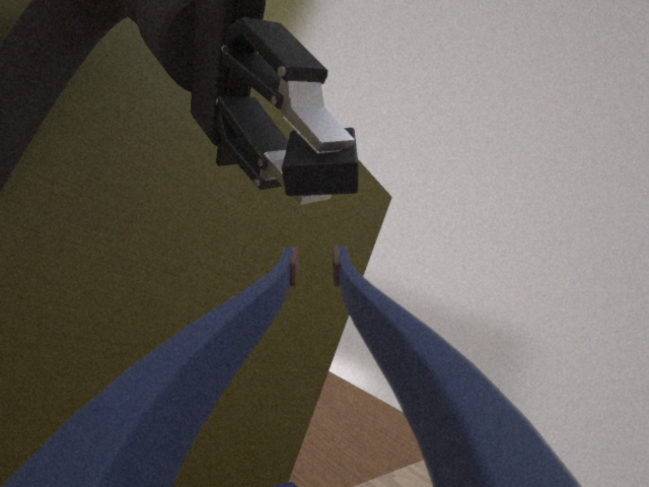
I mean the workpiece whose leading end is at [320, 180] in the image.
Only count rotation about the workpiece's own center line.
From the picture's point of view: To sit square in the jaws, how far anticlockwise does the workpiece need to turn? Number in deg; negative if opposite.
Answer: -22
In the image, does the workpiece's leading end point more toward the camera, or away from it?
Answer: toward
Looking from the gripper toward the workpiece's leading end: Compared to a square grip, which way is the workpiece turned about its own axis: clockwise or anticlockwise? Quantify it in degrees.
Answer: 22° clockwise
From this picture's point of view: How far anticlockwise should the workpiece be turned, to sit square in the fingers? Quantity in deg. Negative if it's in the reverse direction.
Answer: -22
